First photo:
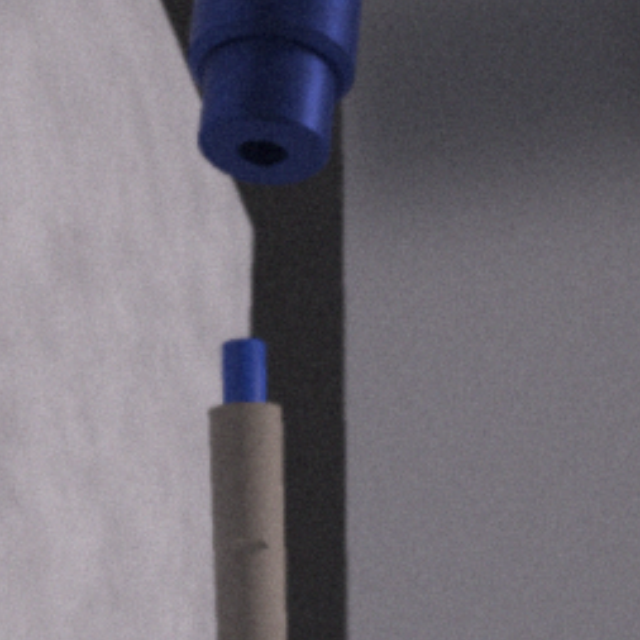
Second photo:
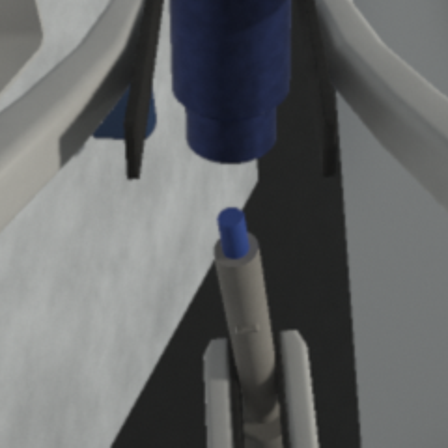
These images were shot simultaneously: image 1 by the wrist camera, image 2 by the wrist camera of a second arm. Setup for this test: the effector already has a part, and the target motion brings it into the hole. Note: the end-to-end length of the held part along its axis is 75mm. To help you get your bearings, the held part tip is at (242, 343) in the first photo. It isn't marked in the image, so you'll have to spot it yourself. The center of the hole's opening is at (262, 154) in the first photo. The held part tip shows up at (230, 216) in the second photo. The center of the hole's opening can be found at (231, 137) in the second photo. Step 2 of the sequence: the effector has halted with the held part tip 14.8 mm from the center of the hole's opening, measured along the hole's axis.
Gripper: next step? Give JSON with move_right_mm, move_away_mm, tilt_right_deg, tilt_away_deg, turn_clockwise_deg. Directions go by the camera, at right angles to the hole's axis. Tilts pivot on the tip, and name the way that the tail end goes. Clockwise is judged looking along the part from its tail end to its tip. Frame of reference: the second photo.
{"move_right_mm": 0.2, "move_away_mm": -3.9, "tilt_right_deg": -7, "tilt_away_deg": -5, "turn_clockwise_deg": 0}
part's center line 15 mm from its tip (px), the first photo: (247, 524)
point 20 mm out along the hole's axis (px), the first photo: (237, 389)
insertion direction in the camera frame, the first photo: [0.10, -0.98, 0.16]
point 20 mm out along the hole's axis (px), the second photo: (231, 271)
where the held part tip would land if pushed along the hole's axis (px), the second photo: (229, 118)
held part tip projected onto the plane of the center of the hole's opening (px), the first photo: (260, 177)
